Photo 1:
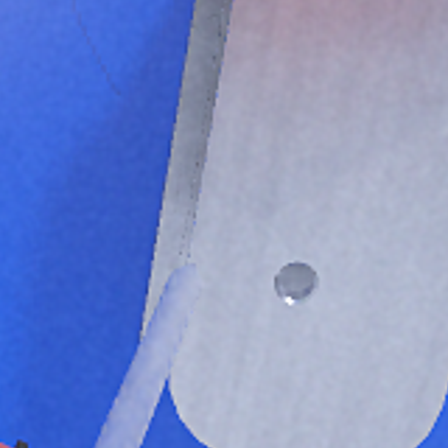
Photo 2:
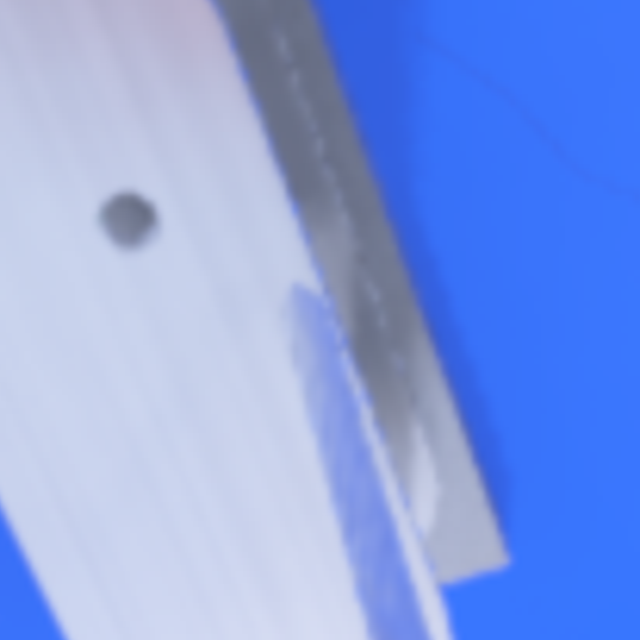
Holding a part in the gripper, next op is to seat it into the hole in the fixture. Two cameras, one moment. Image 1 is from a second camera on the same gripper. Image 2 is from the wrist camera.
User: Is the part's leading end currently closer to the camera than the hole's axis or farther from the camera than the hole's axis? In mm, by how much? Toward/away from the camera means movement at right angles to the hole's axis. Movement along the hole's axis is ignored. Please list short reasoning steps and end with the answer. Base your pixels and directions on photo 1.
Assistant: Photo 1: tip at [192, 265], hole at [296, 283]
Photo 2: tip at [296, 285], hole at [129, 223]
Let g be the gap along the axis, d the offset away from photo 1's camera, and s the offset to the right in photo 1
s ≈ -9.2 mm
In photo 1 it looks -2.0 mm out along the axis: 0.4 g + 0.91 d + 0.06 s = -2.0
In photo 2 it looks 1.4 mm out along the axis: 0.37 g - 0.7 d + 0.61 s = 1.4
Solving: g = 8.7 mm, d = -5.4 mm
Final answer: Closer, 5.4 mm

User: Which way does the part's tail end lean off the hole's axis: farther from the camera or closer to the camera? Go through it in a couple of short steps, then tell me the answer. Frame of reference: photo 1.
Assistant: Tip at [192, 265]
30 mm back along its center line: [133, 407]
If it were straight, that would be at [178, 432]
The difference has a component of 22.9 px closer to the camera
At about 12.28 px/mm, that's 22.9 / 12.28 = 1.9 mm
Its tail end leans asin(1.9 / 30) = 4° that way, so its tip points farther from the camera
Final answer: Closer

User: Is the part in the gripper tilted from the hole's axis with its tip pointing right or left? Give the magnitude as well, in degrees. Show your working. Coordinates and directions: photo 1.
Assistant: Tip at [192, 265]
30 mm back along its center line: [133, 407]
If it were straight, that would be at [178, 432]
The difference has a component of 44.5 px left
At about 13.78 px/mm, that's 44.5 / 13.78 = 3.2 mm
Its tail end leans asin(3.2 / 30) = 6° that way, so its tip points right
Final answer: Right, 6°
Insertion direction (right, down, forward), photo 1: [0.08, -0.59, 0.80]
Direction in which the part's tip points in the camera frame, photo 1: [0.19, -0.53, 0.83]
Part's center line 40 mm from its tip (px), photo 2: [393, 614]
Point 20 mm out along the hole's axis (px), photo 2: [108, 356]
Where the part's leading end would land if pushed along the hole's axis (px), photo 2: [296, 231]
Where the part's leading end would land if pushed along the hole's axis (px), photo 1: [196, 226]

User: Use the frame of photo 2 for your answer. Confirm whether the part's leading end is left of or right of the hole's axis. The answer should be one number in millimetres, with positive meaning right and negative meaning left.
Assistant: +10.6

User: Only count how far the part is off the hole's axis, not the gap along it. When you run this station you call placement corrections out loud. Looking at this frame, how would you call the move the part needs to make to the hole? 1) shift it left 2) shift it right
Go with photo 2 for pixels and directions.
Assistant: 1
